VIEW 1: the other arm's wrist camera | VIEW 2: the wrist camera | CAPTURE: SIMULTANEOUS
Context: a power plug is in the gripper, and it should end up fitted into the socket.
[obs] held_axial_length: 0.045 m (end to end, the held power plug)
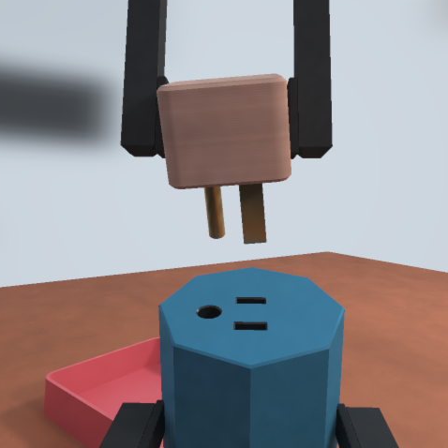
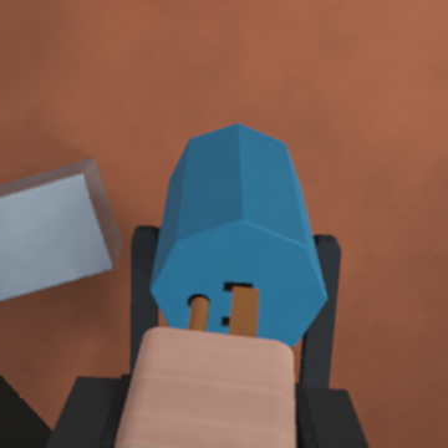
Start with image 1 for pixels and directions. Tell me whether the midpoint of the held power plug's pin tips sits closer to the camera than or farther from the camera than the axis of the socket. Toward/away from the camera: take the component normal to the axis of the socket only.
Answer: Farther
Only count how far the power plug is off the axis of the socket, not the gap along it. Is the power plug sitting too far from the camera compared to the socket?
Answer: Yes
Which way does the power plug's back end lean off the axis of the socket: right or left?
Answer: Left
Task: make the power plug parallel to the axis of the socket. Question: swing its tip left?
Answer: Yes
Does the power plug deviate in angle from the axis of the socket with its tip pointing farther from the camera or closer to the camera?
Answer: Farther
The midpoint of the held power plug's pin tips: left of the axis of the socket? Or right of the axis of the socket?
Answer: Right
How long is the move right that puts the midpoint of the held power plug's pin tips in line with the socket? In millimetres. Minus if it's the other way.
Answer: -1.6
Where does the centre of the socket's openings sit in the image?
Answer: (231, 312)
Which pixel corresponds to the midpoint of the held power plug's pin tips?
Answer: (237, 234)
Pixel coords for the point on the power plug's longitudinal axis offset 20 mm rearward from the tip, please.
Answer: (231, 168)
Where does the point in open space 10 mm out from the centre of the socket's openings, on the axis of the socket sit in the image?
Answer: (231, 276)
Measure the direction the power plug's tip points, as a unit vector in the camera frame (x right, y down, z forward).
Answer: [0.08, 0.96, 0.25]
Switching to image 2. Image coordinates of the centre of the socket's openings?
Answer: (219, 304)
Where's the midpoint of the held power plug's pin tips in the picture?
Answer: (224, 305)
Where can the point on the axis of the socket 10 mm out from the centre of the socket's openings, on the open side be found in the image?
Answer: (218, 331)
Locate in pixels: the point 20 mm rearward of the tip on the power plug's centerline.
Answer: (216, 378)
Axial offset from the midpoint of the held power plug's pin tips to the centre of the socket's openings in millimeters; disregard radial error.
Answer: 16.1 mm
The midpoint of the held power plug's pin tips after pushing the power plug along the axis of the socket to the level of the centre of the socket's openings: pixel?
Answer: (224, 262)
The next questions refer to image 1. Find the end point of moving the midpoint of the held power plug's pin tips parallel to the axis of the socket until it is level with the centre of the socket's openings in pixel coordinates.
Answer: (237, 285)
